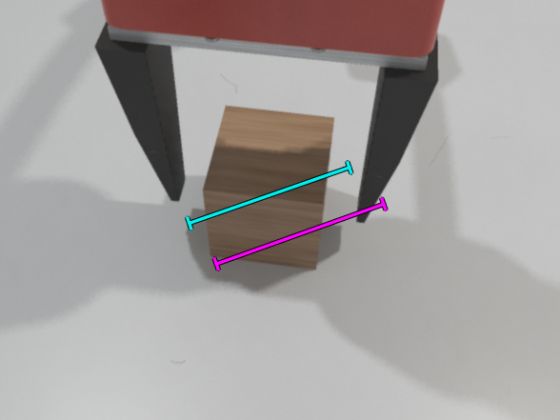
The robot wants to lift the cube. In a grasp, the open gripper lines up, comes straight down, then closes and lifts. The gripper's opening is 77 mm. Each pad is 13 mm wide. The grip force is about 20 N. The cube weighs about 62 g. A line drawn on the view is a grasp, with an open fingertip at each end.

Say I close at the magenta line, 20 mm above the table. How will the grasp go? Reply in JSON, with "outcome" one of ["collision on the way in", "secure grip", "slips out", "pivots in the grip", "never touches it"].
{"outcome": "slips out"}
